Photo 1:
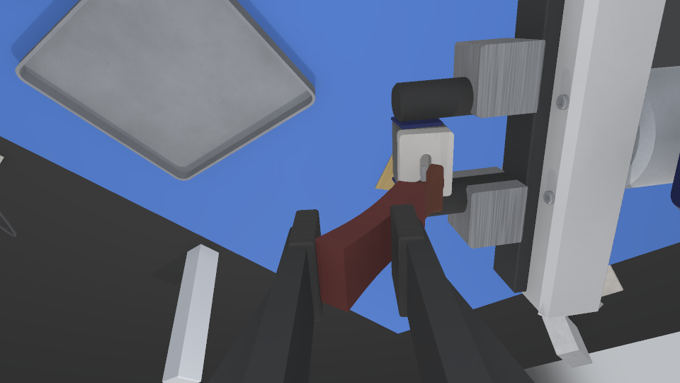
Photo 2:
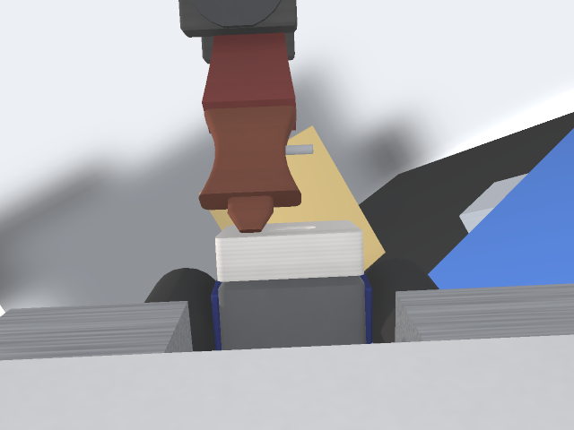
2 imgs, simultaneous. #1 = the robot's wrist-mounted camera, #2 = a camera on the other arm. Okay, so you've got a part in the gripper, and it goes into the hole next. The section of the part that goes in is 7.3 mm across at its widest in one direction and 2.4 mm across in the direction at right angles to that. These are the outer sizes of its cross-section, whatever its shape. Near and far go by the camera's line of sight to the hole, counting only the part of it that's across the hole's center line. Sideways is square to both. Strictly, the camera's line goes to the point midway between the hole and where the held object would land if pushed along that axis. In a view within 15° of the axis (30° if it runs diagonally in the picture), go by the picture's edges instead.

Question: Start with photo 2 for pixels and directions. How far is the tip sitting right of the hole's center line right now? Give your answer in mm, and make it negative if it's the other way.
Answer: -6.1
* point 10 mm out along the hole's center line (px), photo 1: (432, 176)
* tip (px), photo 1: (442, 182)
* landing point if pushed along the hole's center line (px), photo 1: (442, 182)
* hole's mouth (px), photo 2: (288, 228)
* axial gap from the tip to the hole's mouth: 0.5 mm
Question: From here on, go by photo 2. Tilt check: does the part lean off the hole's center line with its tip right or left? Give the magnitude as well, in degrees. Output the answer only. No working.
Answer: left, 1.5°
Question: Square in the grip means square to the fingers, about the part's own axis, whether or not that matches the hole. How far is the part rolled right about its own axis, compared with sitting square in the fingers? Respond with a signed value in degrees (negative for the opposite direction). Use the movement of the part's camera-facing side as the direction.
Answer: -0.1
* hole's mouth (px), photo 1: (426, 166)
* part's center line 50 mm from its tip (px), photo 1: (362, 249)
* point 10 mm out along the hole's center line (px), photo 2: (285, 168)
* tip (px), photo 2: (250, 231)
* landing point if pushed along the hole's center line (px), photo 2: (250, 234)
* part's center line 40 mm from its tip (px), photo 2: (250, 49)
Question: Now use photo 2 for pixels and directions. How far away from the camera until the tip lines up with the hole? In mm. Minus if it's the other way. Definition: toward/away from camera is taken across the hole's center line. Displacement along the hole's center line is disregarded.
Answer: 5.2
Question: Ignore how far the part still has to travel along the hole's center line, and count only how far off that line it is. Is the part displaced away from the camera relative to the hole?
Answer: No
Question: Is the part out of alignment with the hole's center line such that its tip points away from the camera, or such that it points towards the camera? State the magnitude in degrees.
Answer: towards, 34.8°
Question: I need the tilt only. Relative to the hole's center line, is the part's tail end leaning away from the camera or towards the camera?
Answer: away
